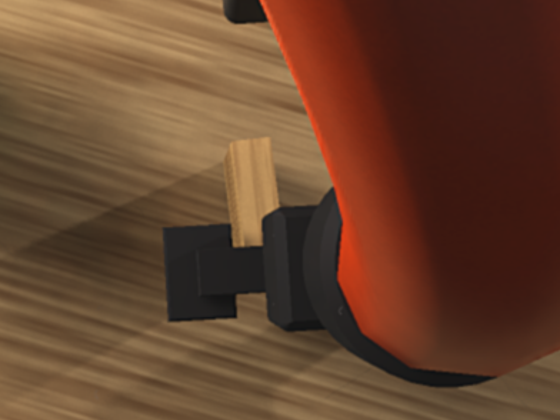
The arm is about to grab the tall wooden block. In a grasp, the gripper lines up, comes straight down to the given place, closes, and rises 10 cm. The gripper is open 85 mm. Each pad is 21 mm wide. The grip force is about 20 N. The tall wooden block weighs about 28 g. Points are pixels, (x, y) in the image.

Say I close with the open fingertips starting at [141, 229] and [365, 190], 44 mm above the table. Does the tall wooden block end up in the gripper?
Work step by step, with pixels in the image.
Way in: clear.
The fingers overlap it by 33 mm from their tips.
Width at the pads: 13 mm
Once gripped, the pads press on it head-on.
Weight: about 28 g
Center of mass: [251, 209], 0 mm horizontally from the middle of where it's gripped
The pads can hold that.
Answer: Yes.
